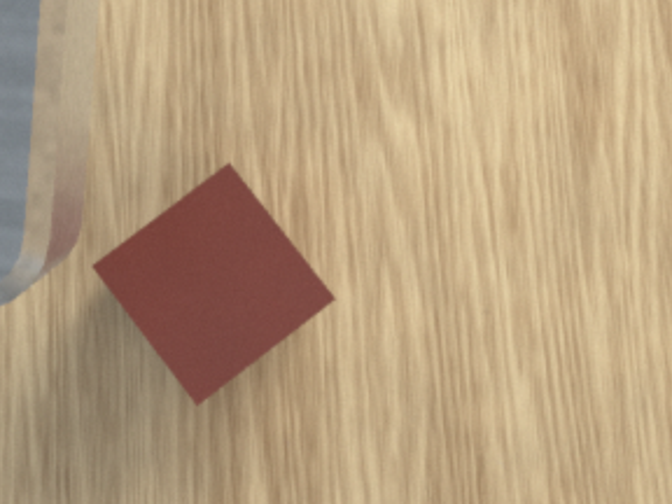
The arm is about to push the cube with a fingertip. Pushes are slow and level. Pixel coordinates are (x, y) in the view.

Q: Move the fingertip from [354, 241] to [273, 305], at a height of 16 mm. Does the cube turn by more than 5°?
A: Yes.
